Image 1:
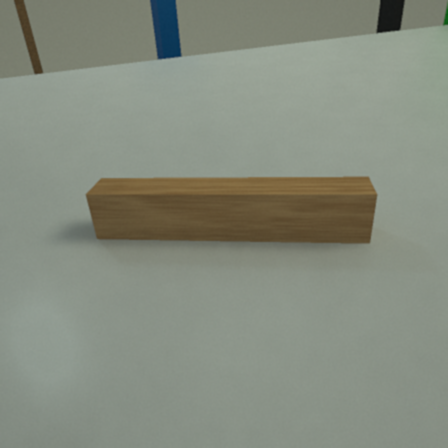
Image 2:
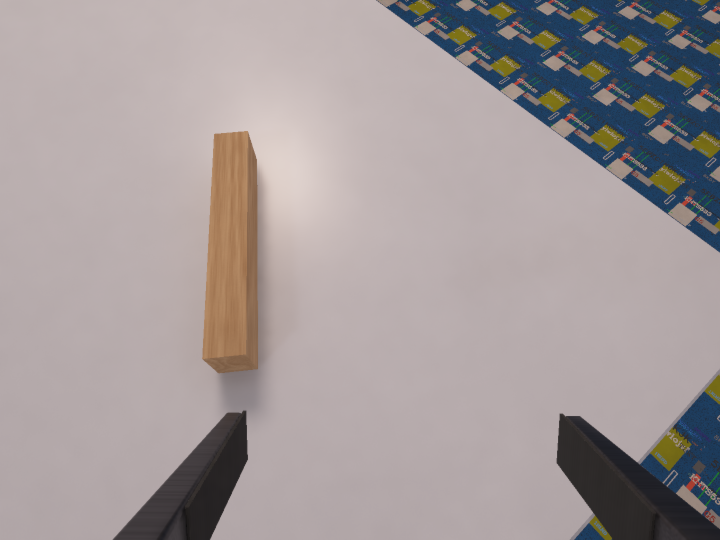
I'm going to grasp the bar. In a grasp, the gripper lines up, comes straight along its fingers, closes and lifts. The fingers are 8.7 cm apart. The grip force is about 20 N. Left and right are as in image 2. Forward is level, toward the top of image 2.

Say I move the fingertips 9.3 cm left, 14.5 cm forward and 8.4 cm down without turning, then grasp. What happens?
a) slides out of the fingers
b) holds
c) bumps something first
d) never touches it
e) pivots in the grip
d

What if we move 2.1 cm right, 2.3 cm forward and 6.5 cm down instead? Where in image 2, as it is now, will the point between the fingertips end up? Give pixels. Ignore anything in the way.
(437, 399)

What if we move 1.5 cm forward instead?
(399, 383)
